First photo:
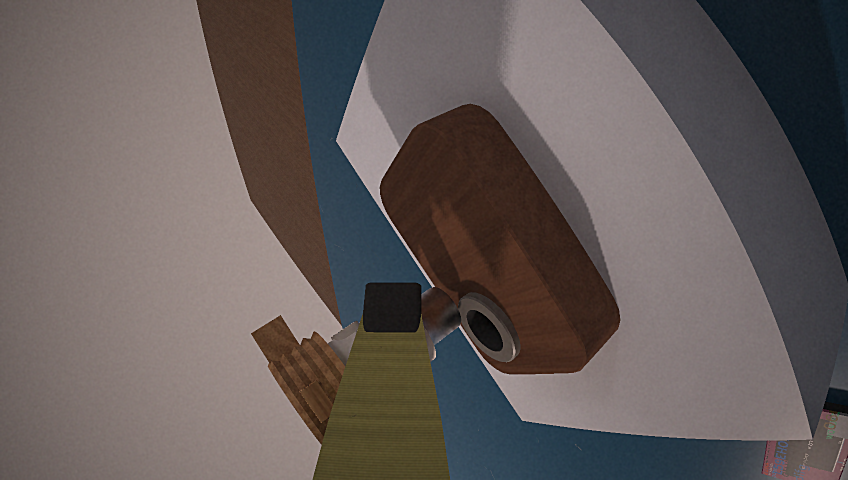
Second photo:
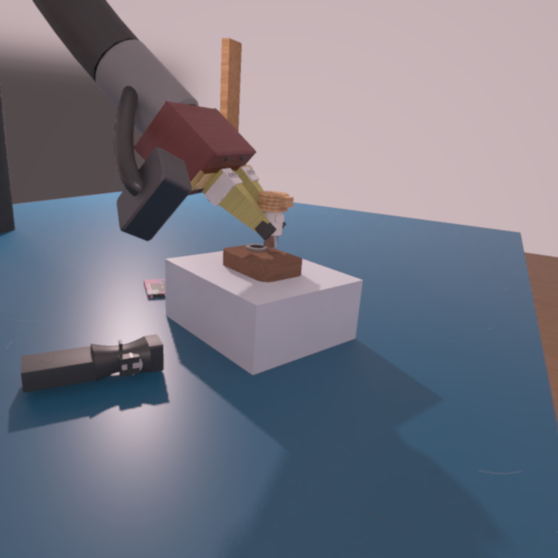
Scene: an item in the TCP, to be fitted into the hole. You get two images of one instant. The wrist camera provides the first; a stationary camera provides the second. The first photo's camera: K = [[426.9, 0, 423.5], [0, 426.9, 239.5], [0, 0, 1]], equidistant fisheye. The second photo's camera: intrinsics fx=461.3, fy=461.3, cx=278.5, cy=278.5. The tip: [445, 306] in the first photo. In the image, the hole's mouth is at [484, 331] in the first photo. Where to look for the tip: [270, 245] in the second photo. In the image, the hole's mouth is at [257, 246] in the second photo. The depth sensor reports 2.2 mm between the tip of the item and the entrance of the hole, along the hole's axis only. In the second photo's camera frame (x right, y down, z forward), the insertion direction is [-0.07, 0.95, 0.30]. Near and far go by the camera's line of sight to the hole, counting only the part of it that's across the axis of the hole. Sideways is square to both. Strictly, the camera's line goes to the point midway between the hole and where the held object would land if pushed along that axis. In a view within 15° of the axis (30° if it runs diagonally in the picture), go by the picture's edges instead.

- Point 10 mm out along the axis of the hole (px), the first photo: [456, 353]
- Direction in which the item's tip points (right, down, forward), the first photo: [0.77, -0.48, 0.43]
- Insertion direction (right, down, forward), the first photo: [0.76, -0.48, 0.43]
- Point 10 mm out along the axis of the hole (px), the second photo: [257, 235]
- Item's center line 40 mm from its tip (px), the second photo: [273, 201]
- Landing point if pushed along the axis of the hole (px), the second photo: [270, 248]
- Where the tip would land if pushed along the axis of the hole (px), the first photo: [451, 302]
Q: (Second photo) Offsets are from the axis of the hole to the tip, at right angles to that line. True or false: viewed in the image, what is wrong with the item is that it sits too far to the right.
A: True
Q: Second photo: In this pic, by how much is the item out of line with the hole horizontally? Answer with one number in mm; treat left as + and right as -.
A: -12.3 mm
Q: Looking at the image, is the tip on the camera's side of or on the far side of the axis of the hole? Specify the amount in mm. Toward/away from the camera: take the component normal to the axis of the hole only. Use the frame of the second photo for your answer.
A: Camera's side, 3.5 mm
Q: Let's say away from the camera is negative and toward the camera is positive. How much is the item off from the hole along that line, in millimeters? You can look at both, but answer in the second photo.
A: +3.5 mm
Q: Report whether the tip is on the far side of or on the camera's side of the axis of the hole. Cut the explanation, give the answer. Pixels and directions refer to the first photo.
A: Far side
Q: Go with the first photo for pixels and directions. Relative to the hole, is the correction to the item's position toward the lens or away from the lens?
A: Toward the lens
